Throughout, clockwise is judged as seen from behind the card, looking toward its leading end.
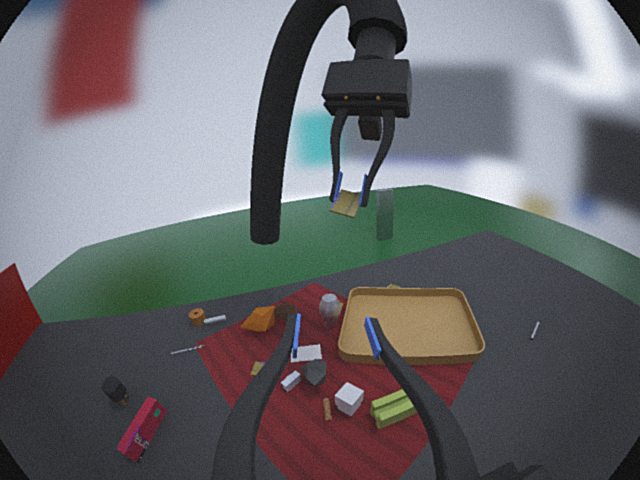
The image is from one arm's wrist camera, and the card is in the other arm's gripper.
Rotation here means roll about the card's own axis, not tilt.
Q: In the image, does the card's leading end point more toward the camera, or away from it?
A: Toward

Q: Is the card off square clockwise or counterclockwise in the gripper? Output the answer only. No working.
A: Counterclockwise
